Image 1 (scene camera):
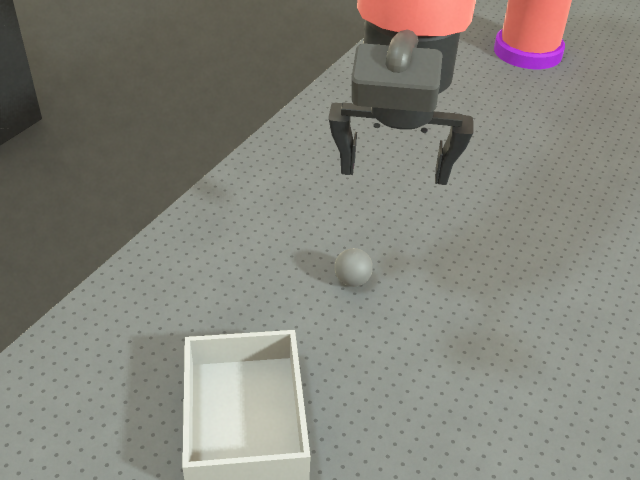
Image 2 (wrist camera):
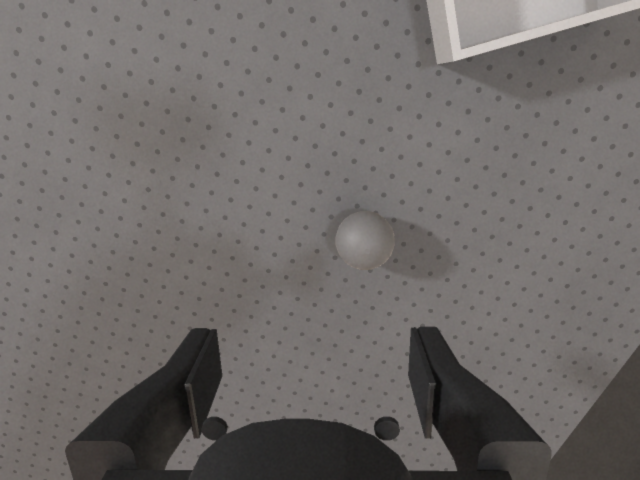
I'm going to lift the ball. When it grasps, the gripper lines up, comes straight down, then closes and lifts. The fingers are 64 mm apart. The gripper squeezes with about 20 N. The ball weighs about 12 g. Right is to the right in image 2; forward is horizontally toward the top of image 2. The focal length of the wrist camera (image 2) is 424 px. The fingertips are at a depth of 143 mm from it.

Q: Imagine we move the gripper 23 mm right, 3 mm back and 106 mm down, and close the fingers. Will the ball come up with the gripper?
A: Yes

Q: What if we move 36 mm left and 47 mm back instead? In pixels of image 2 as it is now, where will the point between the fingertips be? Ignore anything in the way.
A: [218, 455]

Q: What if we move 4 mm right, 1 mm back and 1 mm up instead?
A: [324, 357]
